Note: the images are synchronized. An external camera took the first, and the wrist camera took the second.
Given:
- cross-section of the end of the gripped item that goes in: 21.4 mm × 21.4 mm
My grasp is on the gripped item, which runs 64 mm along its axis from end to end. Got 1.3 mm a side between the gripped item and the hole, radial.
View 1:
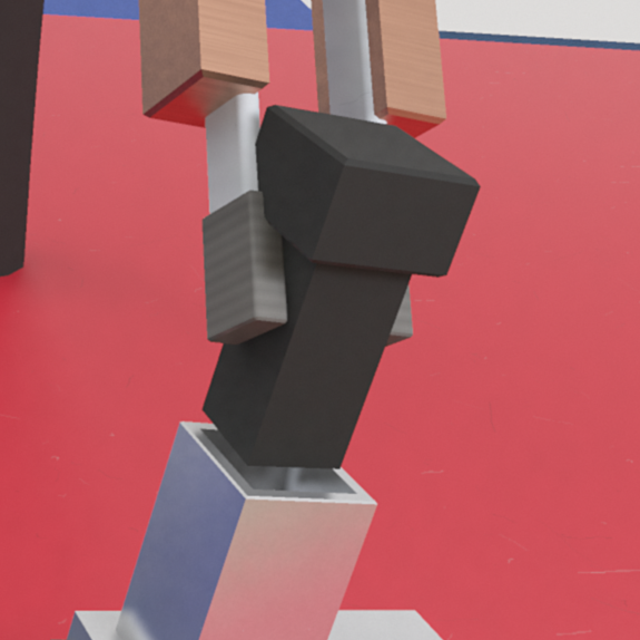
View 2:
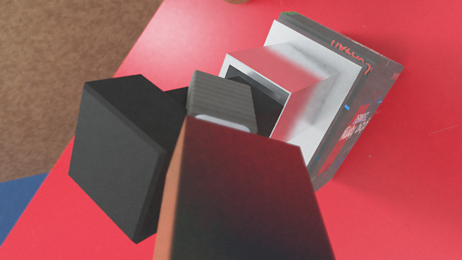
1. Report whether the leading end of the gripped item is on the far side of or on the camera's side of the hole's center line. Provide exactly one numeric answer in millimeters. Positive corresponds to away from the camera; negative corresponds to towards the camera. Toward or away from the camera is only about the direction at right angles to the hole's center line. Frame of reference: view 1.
4

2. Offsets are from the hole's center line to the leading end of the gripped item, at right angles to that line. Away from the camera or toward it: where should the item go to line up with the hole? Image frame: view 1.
Toward it

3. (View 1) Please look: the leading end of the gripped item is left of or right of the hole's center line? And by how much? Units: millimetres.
3 mm left

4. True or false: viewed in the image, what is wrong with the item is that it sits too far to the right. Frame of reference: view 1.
False

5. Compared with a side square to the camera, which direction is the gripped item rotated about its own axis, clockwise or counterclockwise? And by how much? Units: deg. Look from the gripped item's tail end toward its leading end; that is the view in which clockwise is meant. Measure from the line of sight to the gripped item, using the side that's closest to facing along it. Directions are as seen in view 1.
36° counterclockwise

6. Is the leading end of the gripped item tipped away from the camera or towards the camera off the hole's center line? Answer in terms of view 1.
Away

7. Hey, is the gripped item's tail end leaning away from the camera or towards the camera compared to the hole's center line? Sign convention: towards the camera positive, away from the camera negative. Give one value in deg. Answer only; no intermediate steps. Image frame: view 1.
2

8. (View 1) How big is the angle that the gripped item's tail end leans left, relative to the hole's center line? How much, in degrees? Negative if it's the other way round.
-1

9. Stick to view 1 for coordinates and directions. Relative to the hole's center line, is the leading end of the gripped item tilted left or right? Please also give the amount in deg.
1° left

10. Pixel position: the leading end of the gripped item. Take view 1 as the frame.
(269, 439)

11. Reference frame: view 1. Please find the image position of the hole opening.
(277, 460)

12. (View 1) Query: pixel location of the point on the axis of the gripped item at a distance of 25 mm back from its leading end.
(308, 327)

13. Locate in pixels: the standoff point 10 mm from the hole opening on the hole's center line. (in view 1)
(292, 415)

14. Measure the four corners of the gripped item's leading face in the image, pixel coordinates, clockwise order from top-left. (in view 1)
(201, 409), (290, 414), (340, 469), (247, 465)

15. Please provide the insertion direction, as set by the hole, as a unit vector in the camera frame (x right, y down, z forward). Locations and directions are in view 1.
[-0.27, 0.91, 0.32]

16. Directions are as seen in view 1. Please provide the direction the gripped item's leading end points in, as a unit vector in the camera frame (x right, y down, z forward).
[-0.28, 0.89, 0.36]

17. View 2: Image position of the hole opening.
(243, 106)

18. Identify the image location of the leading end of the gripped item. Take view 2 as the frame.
(249, 115)

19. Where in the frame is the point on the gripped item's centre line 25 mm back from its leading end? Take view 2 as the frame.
(207, 130)

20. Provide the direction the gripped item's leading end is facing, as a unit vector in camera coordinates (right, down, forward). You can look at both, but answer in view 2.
[0.59, -0.22, 0.78]

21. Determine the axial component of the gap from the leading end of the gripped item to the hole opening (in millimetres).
2

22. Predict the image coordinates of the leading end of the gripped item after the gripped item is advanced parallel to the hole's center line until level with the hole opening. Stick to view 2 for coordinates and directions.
(253, 113)

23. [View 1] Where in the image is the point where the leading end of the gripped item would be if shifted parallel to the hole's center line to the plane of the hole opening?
(266, 448)
